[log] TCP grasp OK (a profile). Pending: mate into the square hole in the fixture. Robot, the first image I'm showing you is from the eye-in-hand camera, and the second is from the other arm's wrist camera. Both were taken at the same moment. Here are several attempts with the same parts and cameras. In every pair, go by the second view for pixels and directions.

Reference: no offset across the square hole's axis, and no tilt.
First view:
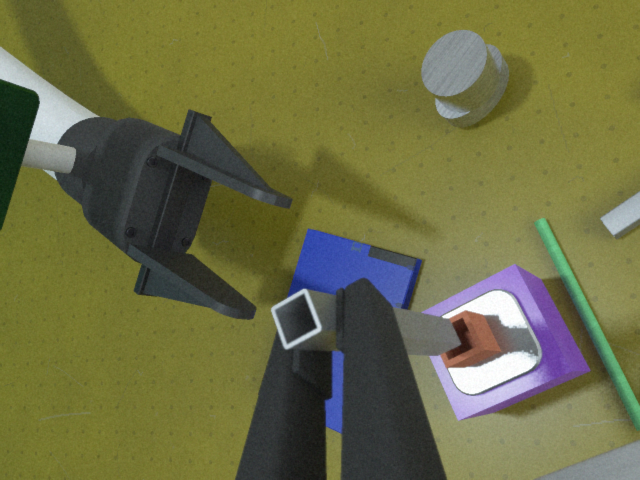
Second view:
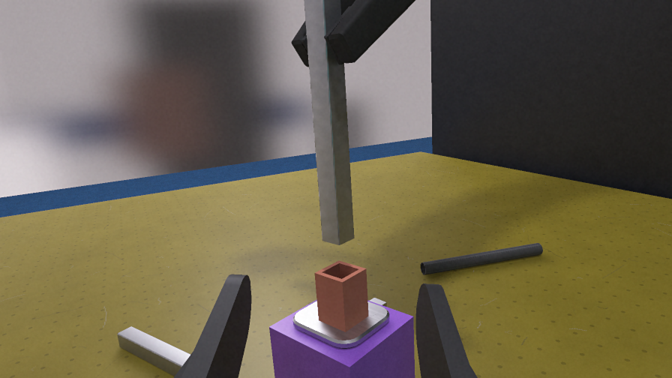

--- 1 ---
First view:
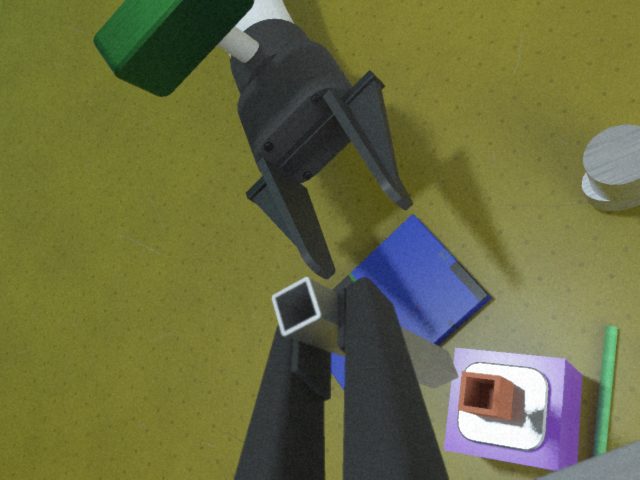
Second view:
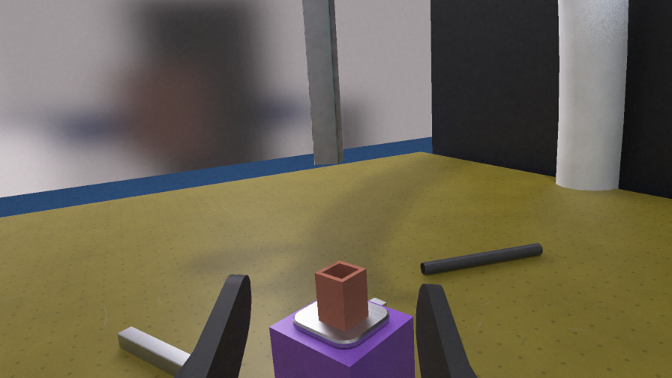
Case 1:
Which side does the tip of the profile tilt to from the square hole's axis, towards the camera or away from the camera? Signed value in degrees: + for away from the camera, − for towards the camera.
0

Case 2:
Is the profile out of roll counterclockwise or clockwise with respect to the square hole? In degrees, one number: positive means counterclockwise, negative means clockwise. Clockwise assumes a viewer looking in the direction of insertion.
30

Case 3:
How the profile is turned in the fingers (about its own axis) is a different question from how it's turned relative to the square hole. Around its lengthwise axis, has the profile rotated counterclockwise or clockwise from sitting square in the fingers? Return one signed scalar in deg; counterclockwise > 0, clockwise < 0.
0
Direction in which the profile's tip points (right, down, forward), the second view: [0.06, 0.97, 0.25]

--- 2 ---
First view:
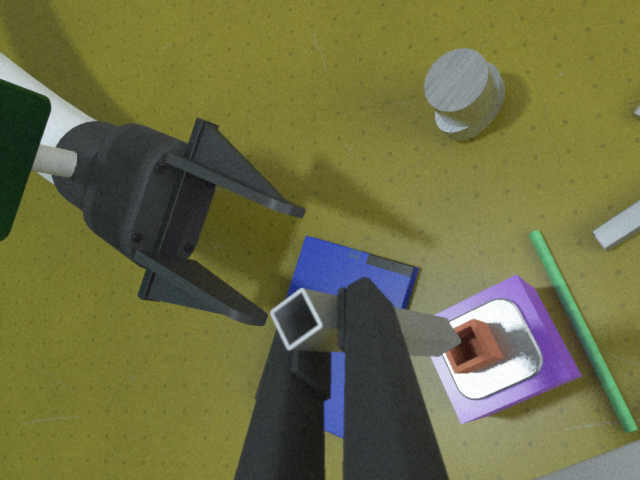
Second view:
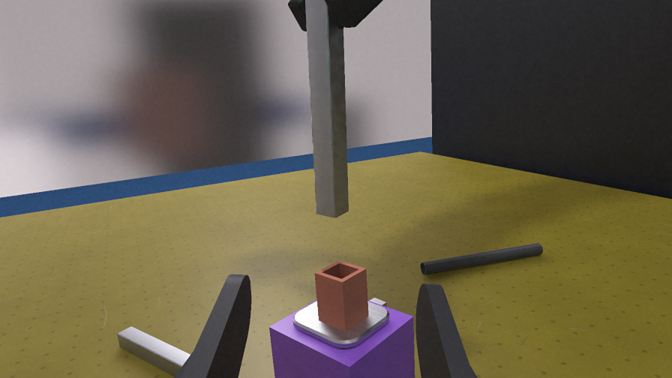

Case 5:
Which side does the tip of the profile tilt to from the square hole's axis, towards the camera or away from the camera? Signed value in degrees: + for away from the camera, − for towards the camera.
3

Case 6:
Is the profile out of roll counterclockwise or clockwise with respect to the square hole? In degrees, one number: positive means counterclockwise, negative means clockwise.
7

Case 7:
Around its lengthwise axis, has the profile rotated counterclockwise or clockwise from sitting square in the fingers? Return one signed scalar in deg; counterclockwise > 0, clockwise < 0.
7
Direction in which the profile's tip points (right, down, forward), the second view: [0.04, 0.96, 0.29]

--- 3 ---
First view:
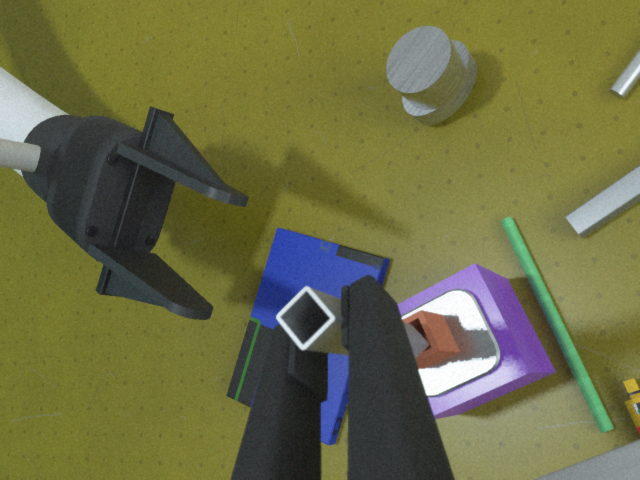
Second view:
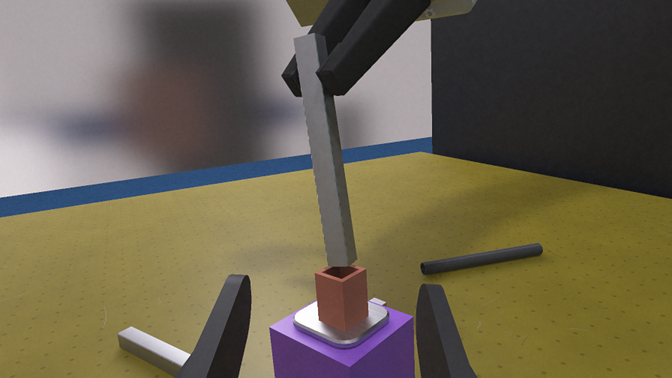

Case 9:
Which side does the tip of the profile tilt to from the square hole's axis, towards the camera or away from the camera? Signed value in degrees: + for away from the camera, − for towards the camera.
-7

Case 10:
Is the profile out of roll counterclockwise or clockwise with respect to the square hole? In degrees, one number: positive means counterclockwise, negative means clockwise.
18

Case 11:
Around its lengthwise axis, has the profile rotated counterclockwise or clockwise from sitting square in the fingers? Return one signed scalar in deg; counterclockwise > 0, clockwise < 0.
18
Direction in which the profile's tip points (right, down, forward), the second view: [0.15, 0.98, 0.12]
